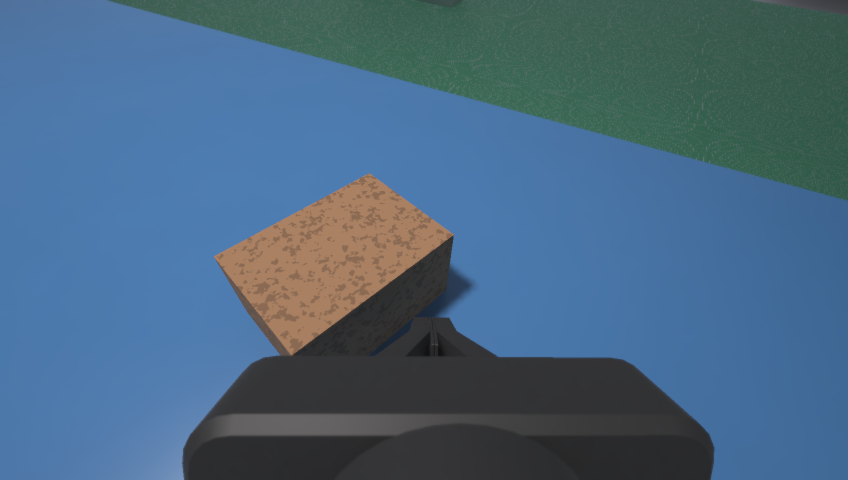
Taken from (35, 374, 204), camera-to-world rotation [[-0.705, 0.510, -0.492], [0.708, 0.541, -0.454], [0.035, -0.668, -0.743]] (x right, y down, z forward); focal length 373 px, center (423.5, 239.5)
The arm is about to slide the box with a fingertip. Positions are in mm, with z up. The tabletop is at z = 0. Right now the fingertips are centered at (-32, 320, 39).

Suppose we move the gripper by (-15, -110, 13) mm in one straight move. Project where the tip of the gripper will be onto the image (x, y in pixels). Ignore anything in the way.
(320, 192)

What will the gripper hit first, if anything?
The box

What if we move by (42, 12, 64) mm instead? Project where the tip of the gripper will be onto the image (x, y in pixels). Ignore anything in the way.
(370, 351)

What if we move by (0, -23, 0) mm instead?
(398, 306)
